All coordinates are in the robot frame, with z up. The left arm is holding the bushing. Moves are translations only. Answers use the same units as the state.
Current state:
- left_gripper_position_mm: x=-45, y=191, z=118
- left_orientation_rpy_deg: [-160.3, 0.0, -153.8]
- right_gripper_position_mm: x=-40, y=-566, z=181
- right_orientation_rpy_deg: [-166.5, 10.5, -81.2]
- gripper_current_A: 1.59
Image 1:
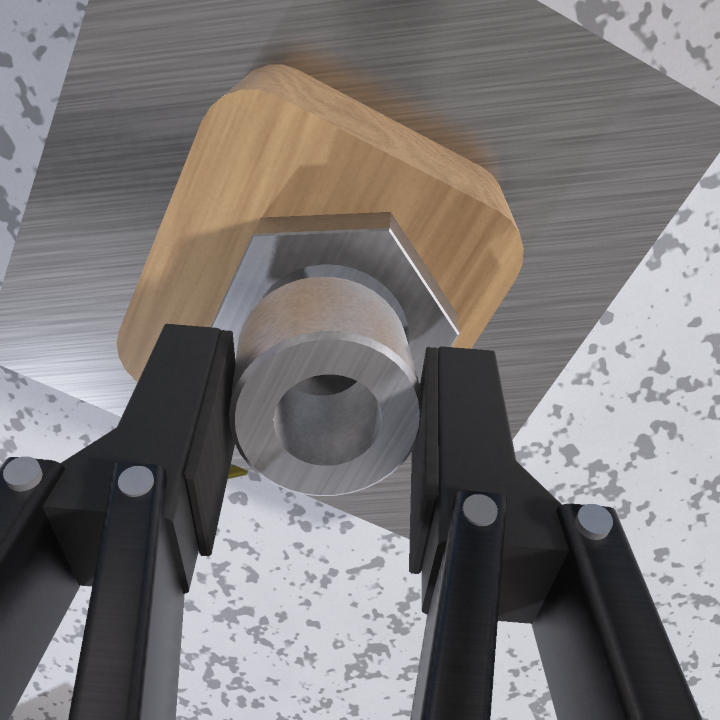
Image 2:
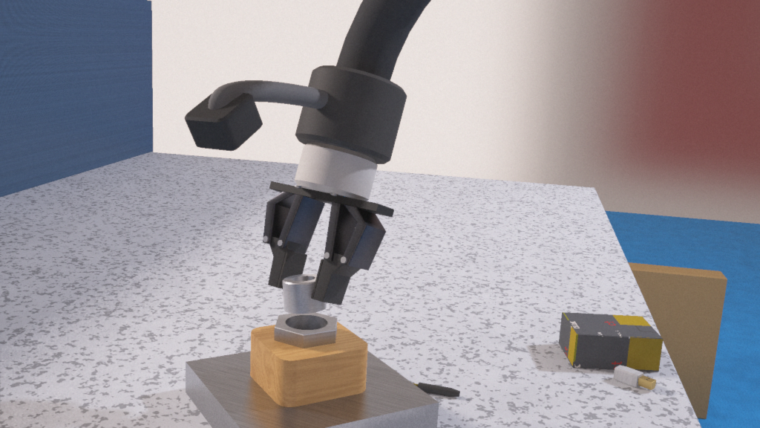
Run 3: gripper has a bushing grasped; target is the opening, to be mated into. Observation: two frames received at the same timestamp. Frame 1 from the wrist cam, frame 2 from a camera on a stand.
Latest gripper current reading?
1.59 A
